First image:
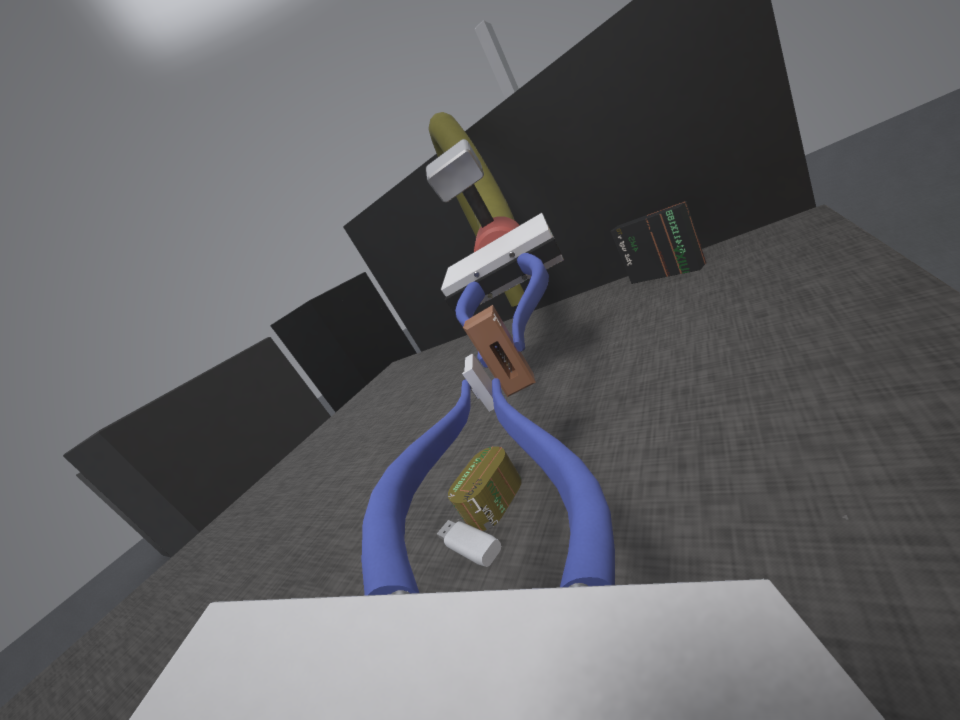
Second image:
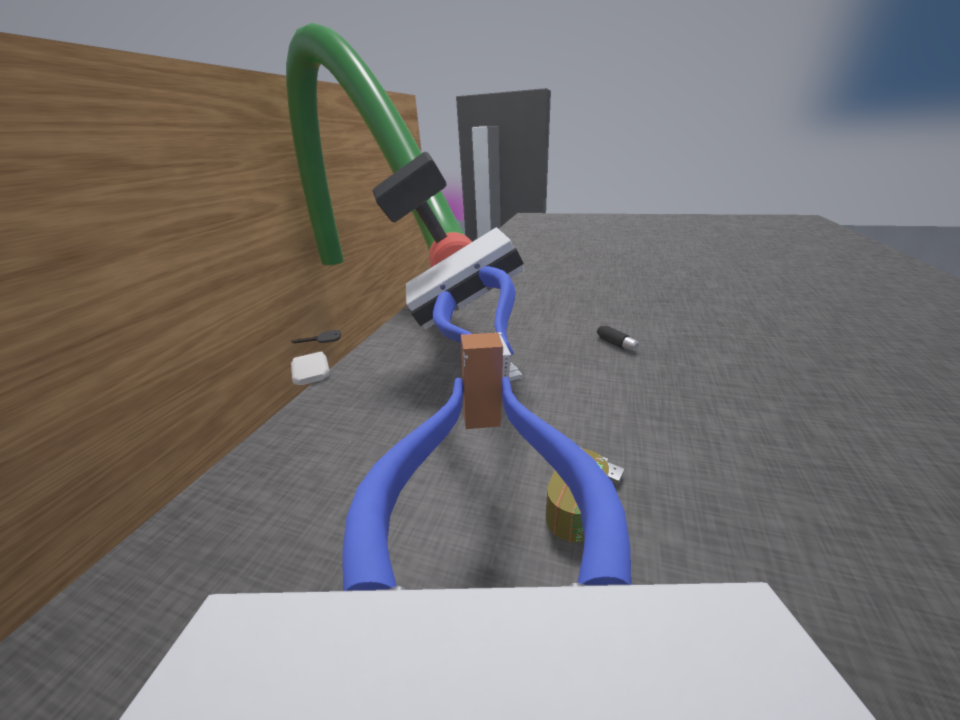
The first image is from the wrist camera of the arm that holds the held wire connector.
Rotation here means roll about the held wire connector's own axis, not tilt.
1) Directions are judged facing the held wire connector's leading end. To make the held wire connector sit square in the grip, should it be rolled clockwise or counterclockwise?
counterclockwise

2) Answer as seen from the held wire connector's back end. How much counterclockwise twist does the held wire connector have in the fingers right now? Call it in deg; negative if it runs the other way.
30
